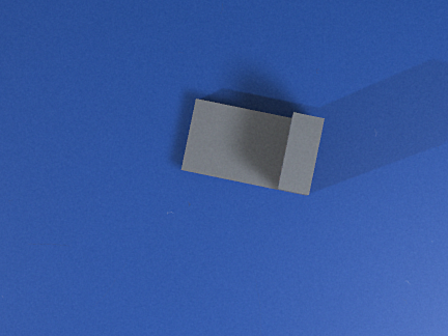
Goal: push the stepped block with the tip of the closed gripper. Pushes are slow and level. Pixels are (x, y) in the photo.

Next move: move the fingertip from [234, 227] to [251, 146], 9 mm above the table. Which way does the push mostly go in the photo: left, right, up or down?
up

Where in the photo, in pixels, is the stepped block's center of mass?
[272, 150]

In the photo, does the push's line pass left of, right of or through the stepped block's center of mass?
Left of it

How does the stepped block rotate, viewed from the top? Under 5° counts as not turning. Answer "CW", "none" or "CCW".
CW
